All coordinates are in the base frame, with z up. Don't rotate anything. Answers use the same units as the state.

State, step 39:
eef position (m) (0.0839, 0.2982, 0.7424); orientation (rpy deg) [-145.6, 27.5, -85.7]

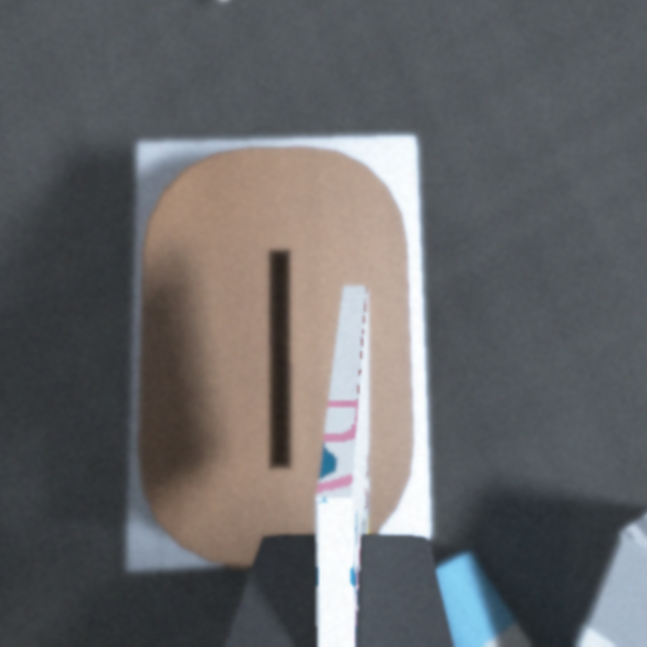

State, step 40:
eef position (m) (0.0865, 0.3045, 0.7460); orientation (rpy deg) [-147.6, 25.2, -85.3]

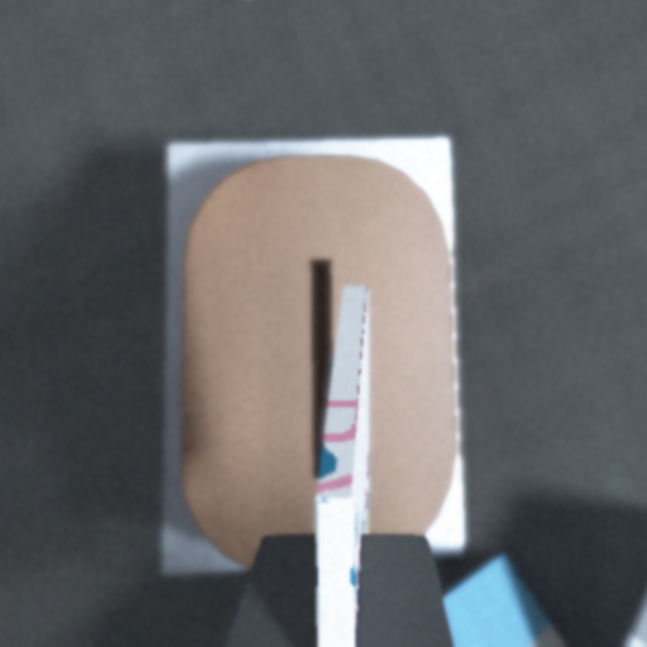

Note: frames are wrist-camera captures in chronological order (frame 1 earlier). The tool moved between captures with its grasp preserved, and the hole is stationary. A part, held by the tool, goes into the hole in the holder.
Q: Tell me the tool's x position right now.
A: 0.0865 m

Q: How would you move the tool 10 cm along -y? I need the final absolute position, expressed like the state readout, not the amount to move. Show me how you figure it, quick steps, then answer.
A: Now at (0.0865, 0.3045, 0.7460)
Move by (0.0000, -0.1000, 0.0000)
x: 0.0865 + 0.0000 = 0.0865
y: 0.3045 - 0.1000 = 0.2045
z: 0.7460 + 0.0000 = 0.7460
So: (0.0865, 0.2045, 0.7460)

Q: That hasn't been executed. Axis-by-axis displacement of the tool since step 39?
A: (0.0026, 0.0063, 0.0036)

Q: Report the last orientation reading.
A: [-147.6, 25.2, -85.3]
